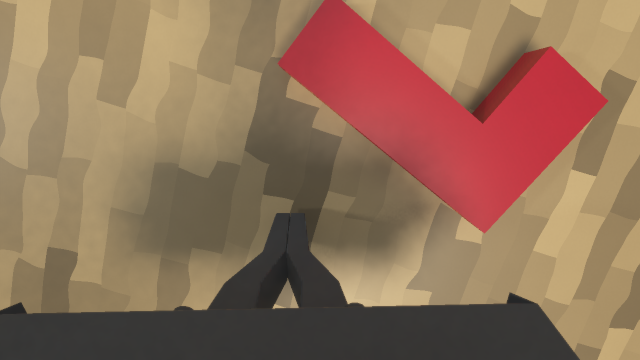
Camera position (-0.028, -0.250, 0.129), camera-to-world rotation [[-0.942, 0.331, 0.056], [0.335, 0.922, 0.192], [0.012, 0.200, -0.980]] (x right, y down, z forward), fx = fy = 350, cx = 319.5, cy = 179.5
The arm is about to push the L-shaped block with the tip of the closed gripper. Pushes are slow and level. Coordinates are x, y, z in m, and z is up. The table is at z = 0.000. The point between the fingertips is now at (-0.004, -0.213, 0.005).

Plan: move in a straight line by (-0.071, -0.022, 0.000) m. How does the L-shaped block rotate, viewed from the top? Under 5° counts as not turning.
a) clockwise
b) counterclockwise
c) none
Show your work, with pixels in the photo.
The push goes from (291, 226) to (460, 105).
In the photo, it goes mostly right.
The center of mass is at (439, 118).
The push's line passes through the center of mass.
Pushing right, through the center of mass, slides it with almost no turn.
Answer: c

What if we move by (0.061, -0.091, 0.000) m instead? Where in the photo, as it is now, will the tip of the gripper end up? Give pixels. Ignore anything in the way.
(22, 39)
